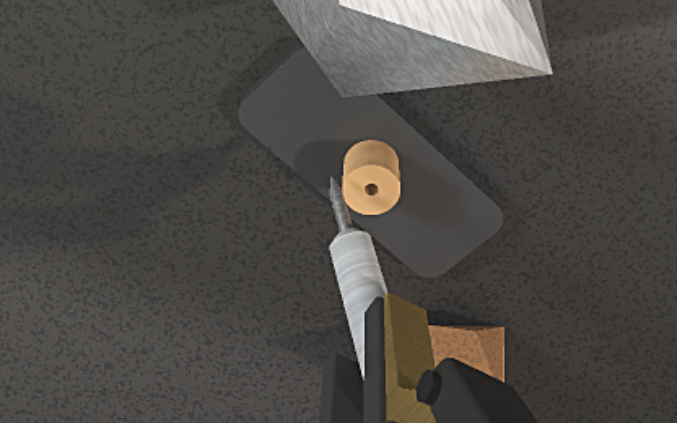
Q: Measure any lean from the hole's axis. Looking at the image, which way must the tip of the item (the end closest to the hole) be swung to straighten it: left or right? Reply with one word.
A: right
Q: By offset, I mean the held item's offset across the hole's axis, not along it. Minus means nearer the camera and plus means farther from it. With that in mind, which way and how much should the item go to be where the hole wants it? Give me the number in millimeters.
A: +5.2 mm
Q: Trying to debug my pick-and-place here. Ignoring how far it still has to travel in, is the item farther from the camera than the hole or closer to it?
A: Closer
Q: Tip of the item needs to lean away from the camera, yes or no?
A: Yes
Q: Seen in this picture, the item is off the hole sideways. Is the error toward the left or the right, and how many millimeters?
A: Toward the left, 10.0 mm
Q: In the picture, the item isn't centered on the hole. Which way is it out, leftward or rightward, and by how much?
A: Leftward, 10.0 mm
